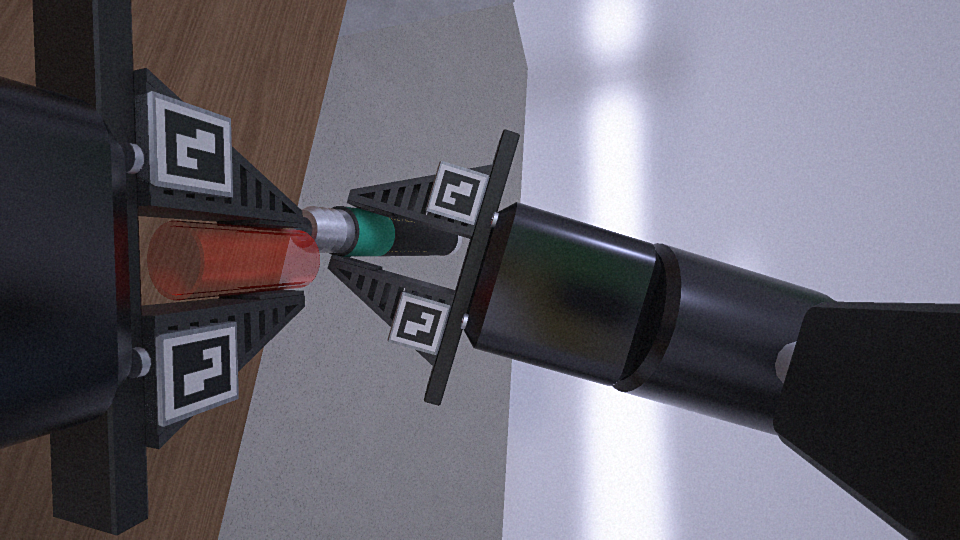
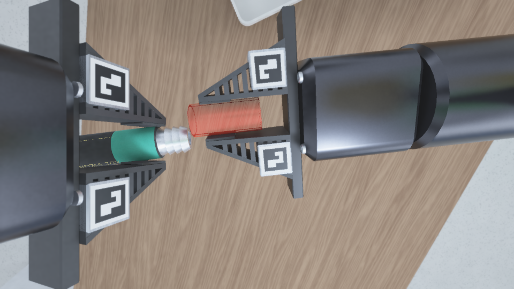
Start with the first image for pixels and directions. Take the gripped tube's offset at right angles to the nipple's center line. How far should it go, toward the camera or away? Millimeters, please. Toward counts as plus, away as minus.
-0.7 mm
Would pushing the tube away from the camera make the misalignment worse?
No
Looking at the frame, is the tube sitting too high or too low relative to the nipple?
Too low
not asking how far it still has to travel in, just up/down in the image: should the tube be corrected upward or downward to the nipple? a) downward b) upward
b
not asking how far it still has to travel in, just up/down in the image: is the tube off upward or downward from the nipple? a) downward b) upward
a
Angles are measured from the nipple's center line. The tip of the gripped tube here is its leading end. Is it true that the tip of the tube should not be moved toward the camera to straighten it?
No
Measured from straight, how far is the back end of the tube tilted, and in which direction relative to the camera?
5°, toward the camera
